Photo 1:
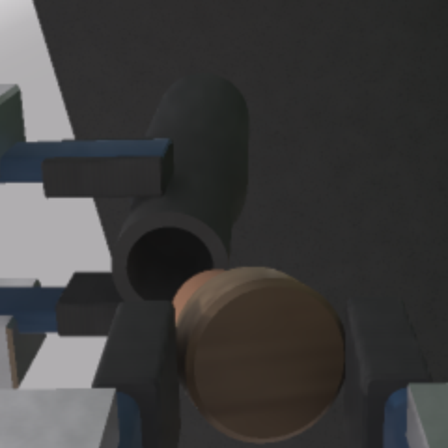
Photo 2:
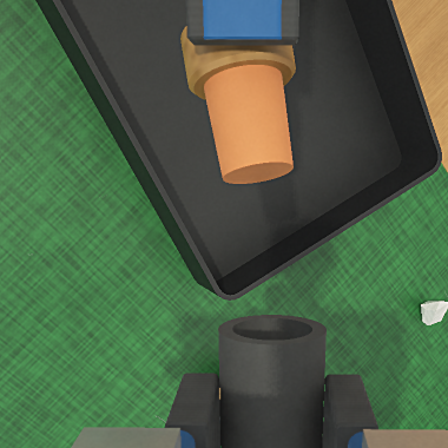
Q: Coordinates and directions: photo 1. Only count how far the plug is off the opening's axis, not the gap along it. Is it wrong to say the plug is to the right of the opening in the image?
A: No

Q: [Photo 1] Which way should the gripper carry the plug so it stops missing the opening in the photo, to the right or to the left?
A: It should carry it to the left.

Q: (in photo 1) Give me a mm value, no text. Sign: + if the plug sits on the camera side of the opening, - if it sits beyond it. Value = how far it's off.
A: 5

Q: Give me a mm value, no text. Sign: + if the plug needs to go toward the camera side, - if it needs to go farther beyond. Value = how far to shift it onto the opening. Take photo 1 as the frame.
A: -5

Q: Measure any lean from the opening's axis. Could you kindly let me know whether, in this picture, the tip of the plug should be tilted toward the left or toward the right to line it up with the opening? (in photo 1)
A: The tip should be tilted toward the right.

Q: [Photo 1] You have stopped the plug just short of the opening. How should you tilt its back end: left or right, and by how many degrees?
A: Left, 14.0°

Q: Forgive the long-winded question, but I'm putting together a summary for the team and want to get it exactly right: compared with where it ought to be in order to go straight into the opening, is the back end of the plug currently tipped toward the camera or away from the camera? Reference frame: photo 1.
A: Toward

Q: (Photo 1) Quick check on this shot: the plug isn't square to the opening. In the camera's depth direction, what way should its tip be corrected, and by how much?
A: Toward the camera, 13.2°
